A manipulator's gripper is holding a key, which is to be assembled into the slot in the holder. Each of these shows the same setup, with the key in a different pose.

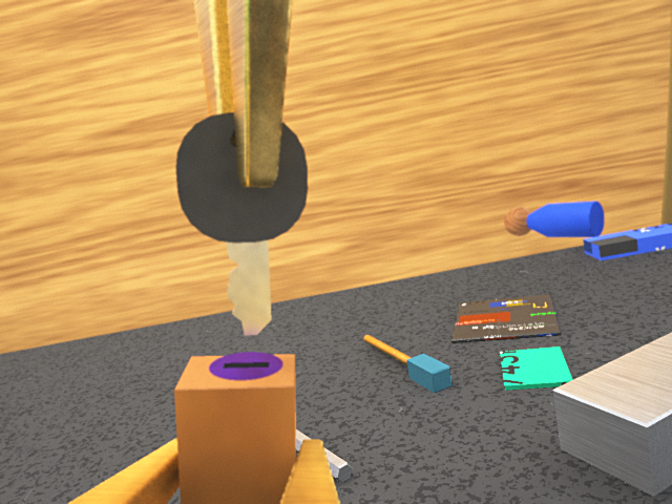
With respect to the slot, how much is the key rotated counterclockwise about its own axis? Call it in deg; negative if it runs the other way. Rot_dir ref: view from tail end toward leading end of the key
3.5
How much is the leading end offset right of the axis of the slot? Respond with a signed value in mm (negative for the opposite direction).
1
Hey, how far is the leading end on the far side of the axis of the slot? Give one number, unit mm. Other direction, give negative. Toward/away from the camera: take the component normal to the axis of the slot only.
4
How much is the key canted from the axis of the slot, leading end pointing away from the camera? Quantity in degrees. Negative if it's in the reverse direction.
1.7

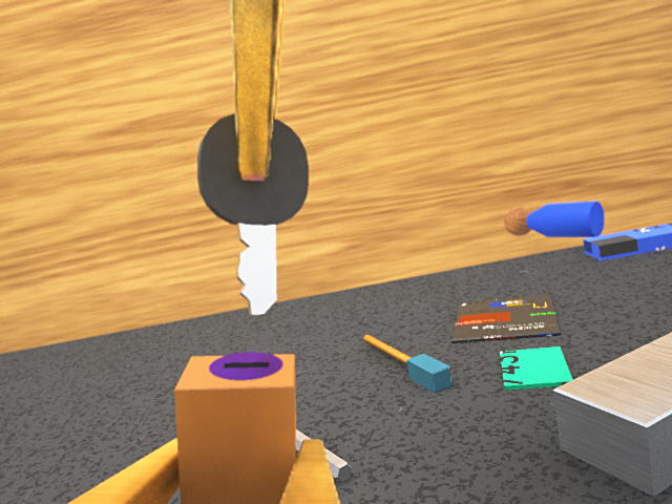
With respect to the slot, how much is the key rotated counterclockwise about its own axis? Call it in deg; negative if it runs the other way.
22.5
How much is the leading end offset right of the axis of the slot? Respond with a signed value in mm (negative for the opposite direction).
2
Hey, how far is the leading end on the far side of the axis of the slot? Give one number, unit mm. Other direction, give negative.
11
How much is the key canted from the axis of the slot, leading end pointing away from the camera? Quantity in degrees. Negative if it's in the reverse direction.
-16.1

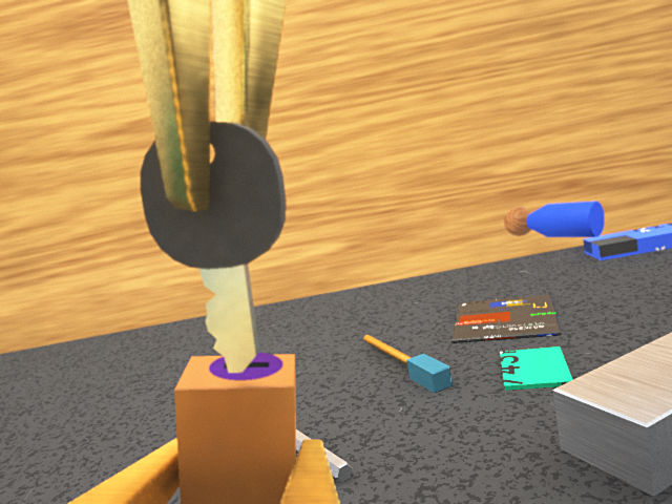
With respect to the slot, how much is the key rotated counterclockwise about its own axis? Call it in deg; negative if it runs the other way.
-13.6
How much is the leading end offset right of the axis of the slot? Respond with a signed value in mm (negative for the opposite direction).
-2
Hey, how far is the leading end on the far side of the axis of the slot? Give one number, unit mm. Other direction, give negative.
-9
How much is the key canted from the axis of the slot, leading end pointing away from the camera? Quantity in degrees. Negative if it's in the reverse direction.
-1.3

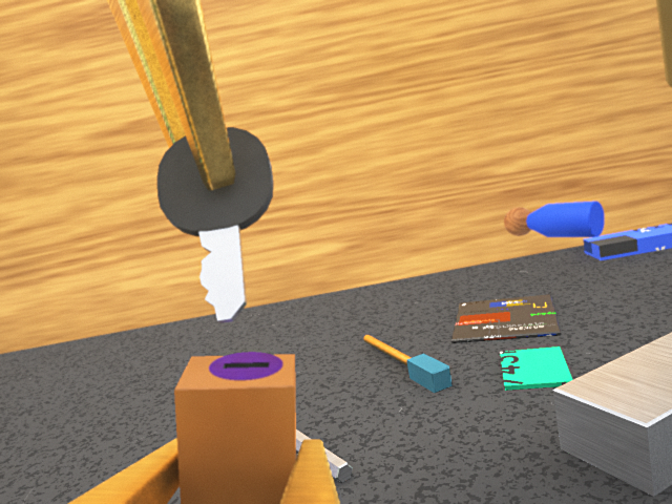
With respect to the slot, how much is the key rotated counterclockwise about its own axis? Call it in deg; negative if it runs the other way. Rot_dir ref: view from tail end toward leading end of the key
-5.5
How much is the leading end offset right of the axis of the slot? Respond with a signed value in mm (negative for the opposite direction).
-4
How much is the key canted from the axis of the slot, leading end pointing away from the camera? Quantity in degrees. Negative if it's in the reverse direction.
-33.4

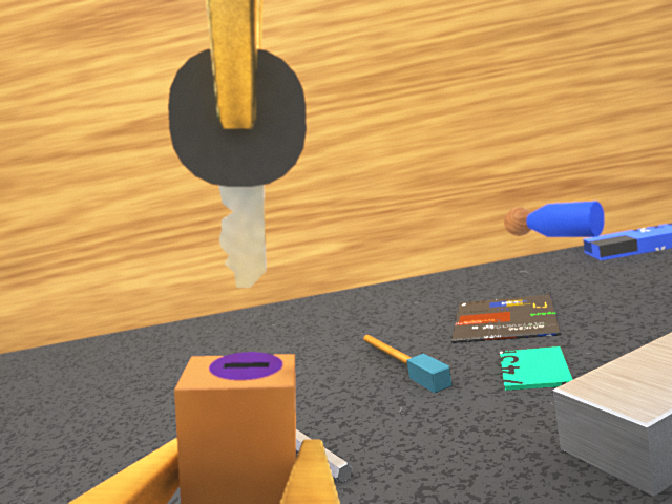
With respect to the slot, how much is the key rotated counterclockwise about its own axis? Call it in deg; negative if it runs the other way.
0.0
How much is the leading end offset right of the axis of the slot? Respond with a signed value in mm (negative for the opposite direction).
0
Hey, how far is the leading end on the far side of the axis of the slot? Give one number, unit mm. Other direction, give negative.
0
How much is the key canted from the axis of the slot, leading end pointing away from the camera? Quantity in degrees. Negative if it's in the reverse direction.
0.0

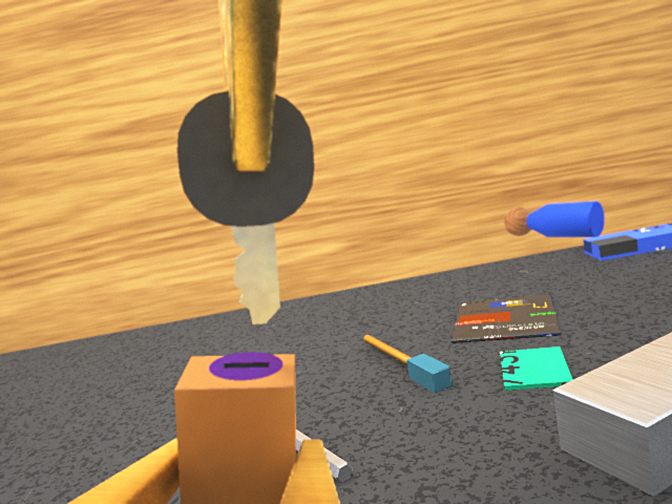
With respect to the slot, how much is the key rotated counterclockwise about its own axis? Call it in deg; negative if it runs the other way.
2.9
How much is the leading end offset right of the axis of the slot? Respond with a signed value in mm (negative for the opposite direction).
3

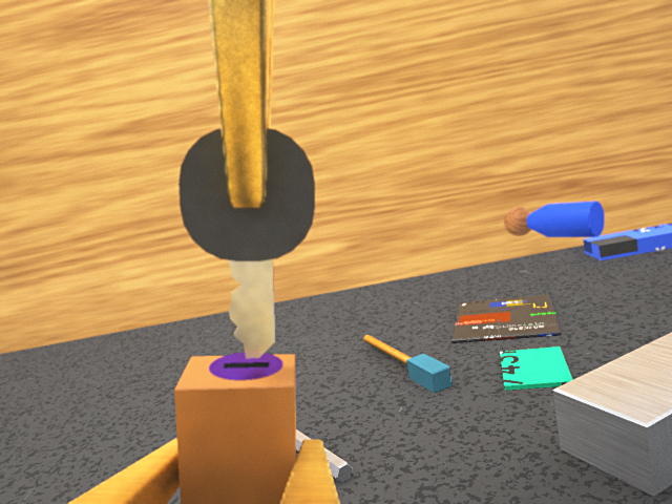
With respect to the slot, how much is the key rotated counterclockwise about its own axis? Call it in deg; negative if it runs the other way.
0.0
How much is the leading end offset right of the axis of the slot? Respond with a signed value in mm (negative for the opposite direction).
1
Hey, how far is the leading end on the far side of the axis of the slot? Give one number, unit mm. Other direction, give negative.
-2
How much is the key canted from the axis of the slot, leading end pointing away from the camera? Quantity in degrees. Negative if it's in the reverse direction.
0.0

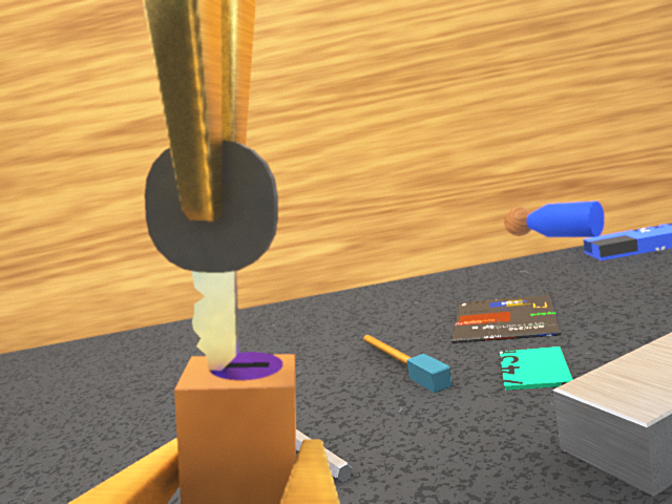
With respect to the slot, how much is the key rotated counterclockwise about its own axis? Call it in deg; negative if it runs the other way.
-9.7
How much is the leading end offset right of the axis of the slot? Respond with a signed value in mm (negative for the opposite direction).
-6
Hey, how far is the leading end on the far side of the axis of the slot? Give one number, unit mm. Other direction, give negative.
-1
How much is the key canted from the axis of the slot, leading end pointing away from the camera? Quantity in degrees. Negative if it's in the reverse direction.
-2.2
